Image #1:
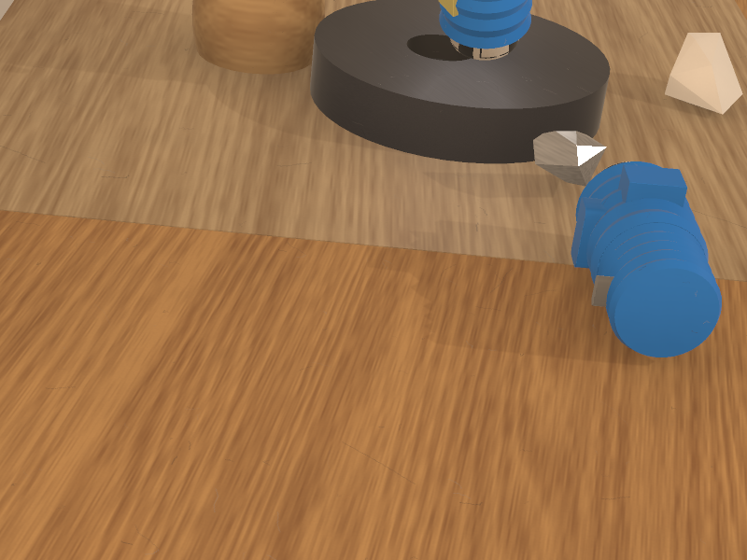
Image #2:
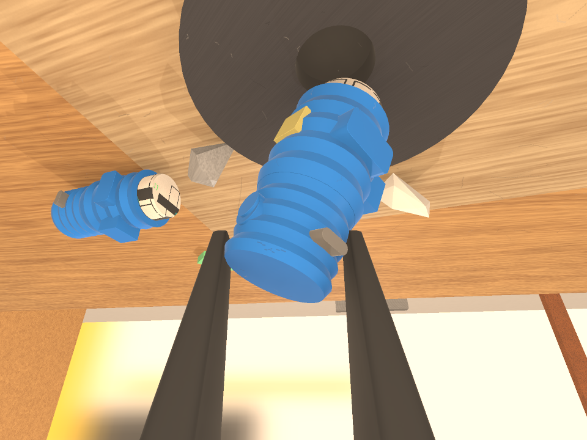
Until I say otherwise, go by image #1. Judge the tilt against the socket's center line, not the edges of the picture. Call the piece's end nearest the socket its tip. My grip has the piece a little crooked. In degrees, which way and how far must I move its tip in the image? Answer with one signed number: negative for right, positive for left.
5°

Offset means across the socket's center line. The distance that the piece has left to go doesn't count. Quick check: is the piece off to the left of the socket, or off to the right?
It's off to the right.

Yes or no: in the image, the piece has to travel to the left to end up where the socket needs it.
Yes

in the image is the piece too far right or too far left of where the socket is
too far right

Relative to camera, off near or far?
Far

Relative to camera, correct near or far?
Near

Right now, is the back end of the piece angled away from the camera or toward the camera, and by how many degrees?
Toward the camera, 21 degrees

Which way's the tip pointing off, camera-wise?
Away from the camera.
